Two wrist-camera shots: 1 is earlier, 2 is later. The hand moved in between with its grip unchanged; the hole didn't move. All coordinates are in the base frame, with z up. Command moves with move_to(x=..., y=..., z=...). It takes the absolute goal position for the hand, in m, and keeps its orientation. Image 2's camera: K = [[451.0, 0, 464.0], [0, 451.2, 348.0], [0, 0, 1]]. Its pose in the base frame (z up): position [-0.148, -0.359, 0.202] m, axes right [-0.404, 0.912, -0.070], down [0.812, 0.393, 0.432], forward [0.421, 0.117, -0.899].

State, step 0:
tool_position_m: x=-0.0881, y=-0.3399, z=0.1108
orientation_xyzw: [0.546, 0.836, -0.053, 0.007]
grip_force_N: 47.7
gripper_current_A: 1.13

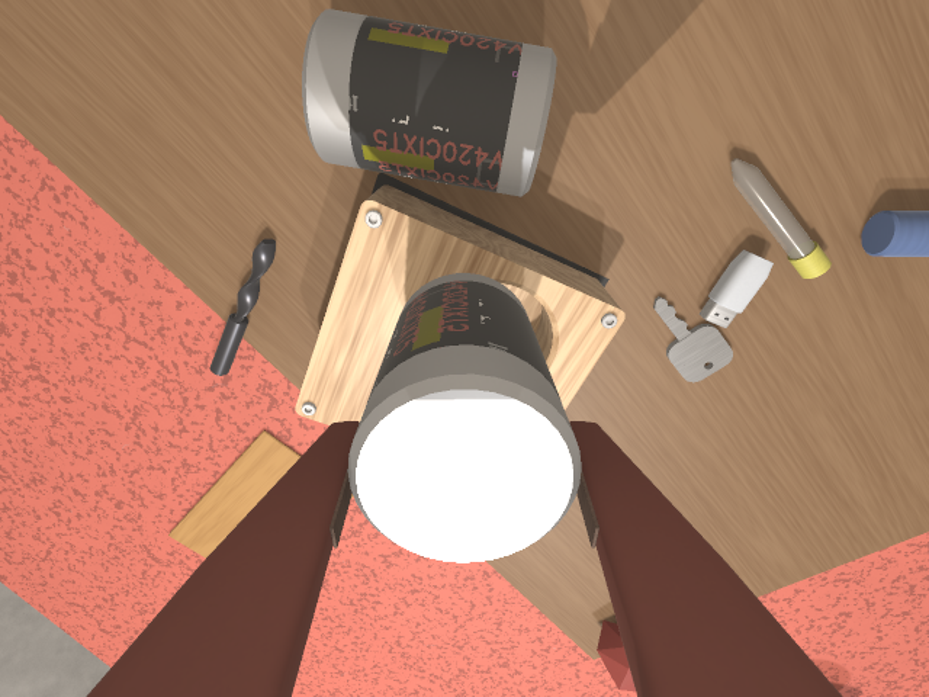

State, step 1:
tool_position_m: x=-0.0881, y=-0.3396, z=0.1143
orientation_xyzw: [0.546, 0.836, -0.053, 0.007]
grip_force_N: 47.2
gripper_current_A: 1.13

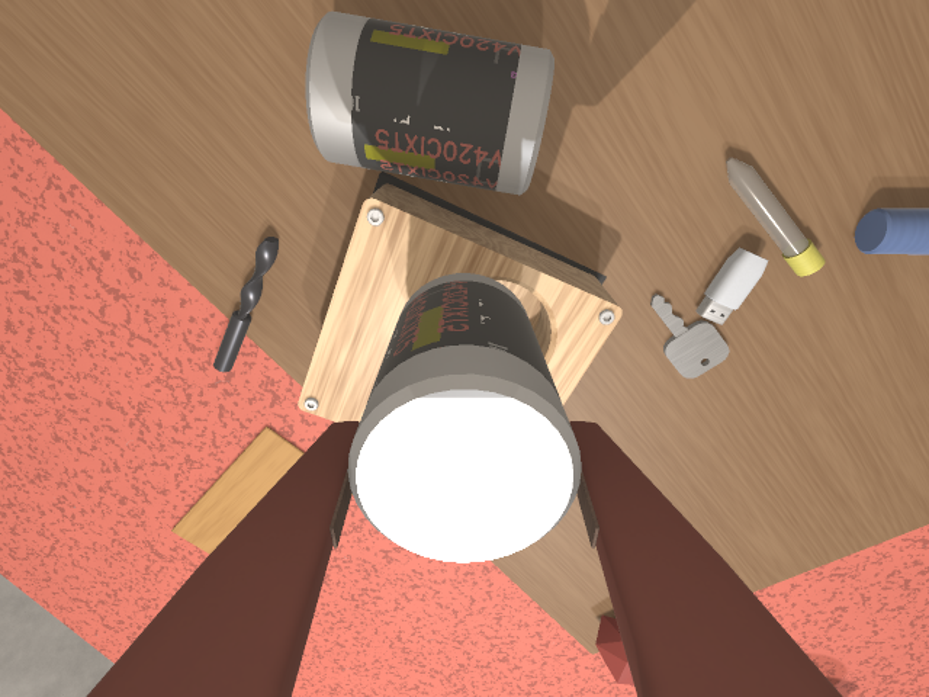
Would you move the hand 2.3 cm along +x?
move_to(x=-0.0651, y=-0.3396, z=0.1143)
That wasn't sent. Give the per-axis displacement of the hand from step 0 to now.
x=0.0000, y=0.0003, z=0.0035
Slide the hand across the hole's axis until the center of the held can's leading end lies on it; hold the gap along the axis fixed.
move_to(x=-0.0833, y=-0.3253, z=0.1132)
